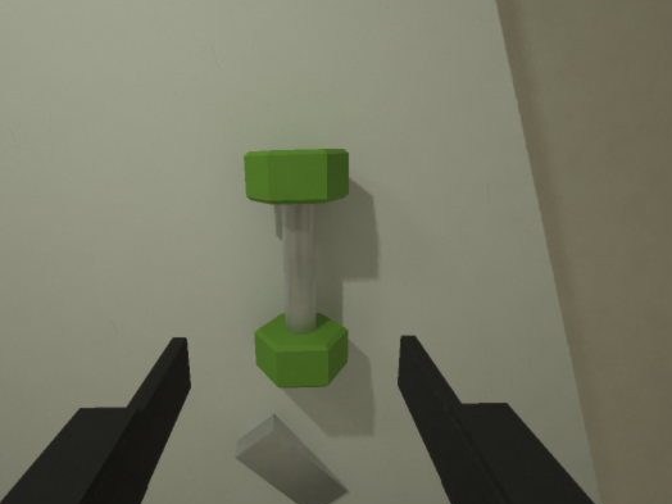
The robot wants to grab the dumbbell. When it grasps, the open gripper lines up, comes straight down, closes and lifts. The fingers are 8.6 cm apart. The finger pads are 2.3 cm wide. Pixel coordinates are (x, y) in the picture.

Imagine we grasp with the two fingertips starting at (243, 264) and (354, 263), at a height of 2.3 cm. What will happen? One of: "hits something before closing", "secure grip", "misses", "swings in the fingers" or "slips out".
secure grip
